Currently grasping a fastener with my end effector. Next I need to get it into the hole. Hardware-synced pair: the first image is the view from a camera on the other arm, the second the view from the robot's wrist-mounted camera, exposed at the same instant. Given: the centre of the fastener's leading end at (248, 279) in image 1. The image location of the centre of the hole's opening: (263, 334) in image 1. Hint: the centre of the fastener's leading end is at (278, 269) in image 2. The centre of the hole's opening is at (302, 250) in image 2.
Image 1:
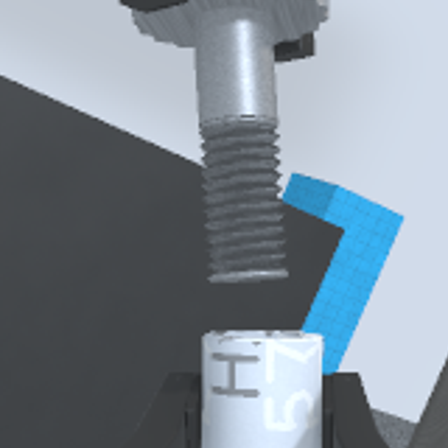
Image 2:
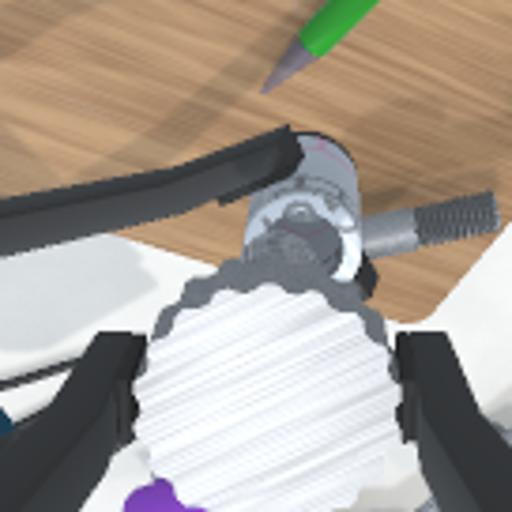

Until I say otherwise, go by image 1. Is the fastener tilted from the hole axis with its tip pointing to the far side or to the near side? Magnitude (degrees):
near side, 4°

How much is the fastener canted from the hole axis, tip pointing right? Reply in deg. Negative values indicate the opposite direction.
5

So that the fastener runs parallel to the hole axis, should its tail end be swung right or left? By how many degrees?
right, 5°
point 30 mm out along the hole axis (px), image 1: (265, 183)
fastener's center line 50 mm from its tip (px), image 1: (232, 24)
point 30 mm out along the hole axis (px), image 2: (299, 317)
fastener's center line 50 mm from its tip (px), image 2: (270, 370)
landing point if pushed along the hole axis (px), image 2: (280, 246)
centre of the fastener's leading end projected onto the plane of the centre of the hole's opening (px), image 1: (247, 335)
